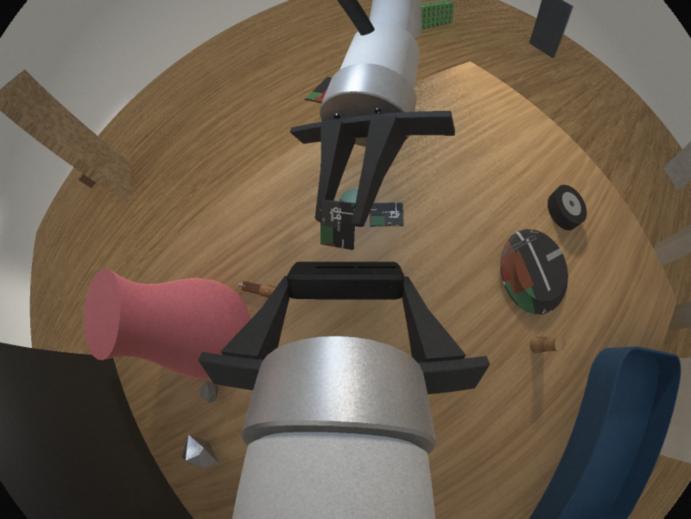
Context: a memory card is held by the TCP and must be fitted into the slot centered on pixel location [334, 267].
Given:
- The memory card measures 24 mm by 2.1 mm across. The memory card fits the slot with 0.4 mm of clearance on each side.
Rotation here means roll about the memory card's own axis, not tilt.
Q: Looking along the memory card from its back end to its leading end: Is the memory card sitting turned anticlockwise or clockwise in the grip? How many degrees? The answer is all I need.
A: Anticlockwise, 11°
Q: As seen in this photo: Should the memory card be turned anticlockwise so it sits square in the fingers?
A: No
